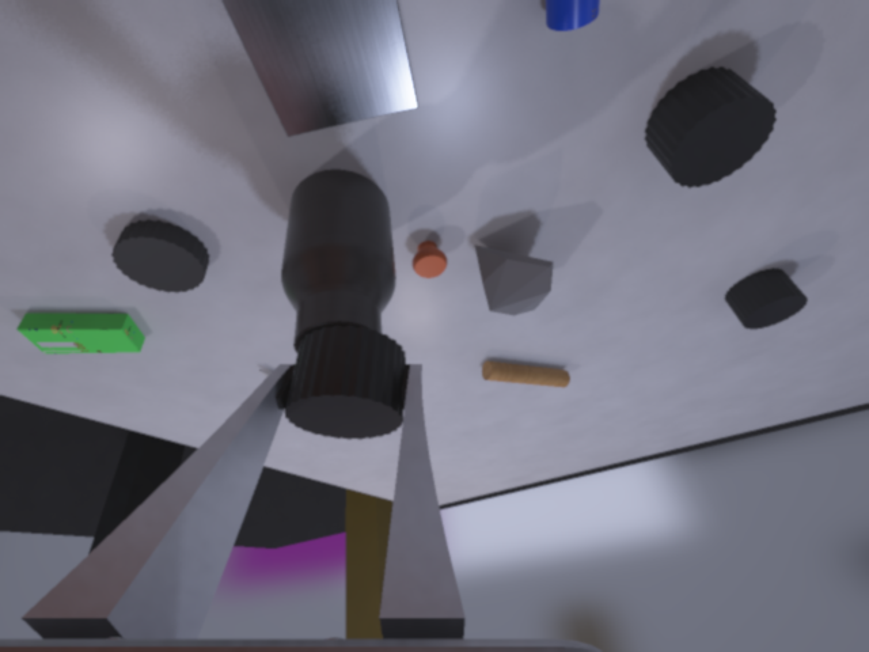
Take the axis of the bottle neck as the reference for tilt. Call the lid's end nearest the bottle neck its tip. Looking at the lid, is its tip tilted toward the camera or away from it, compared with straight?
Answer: toward

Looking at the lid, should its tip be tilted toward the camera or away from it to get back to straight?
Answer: away

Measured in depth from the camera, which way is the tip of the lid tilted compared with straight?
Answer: Toward the camera

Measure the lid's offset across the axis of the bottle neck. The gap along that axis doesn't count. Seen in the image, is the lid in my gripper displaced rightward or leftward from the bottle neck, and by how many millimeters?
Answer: Rightward, 6 mm

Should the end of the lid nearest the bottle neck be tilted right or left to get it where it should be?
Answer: left
